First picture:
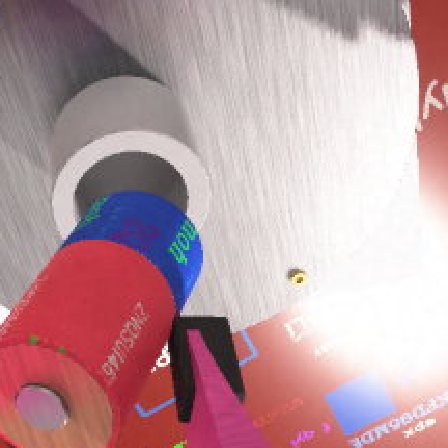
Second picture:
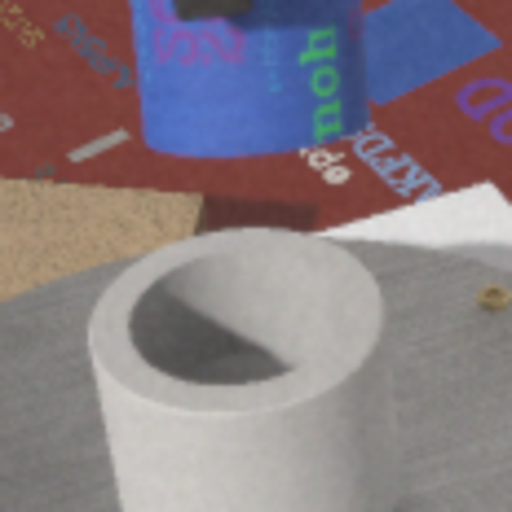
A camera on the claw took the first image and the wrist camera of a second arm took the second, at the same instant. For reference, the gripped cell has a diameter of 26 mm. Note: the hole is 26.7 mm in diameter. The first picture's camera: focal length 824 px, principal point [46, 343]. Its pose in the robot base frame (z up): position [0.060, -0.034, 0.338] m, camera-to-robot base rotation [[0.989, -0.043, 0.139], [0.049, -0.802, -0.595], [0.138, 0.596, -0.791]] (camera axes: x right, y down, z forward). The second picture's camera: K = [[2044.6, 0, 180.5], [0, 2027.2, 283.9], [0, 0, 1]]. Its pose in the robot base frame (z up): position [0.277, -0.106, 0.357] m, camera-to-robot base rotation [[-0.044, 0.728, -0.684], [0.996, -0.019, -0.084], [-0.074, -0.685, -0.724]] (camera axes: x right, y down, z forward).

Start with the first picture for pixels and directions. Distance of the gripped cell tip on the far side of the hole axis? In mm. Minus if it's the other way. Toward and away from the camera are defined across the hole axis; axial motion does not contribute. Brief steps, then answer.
The first picture: tip at [140, 248], hole at [130, 204]
The second picture: tip at [257, 133], hole at [235, 315]
Let g be the gap along the axis, d the offset away from the first picture's camera, and s the offset to the right in the first picture
s ≈ 1.0 mm
In the first picture it looks 9.0 mm out along the axis: 0.51 g + 0.86 d = 9.0
In the second picture it looks 20.6 mm out along the axis: 0.78 g - 0.07 d - 0.62 s = 20.6
Solving: g = 26.7 mm, d = -5.4 mm
Final answer: -5.4
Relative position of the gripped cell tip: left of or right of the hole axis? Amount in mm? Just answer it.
1.0 mm right
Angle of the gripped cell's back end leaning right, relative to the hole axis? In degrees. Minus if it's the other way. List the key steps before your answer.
Tip at [140, 248]
50 mm back along its center line: [43, 404]
If it were straight, that would be at [164, 427]
The difference has a component of 116.7 px left
At about 6.38 px/mm, that's 116.7 / 6.38 = 18.3 mm
Its back end leans asin(18.3 / 50) = 21° that way, so its tip points right
Final answer: -21
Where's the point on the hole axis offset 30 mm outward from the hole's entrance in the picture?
[139, 280]
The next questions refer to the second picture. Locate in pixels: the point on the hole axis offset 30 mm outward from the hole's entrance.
[207, 113]
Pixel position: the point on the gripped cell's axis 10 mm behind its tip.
[250, 48]
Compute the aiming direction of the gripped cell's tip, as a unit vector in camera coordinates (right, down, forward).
[0.09, 0.96, 0.27]
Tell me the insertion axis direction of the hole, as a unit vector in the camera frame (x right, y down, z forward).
[0.13, 0.78, 0.61]
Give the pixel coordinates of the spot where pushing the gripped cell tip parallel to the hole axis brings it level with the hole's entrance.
[279, 311]
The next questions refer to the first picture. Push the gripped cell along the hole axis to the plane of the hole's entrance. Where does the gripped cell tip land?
[131, 183]
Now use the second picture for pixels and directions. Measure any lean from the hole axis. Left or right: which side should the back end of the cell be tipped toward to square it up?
Left
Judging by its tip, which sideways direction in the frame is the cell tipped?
Left
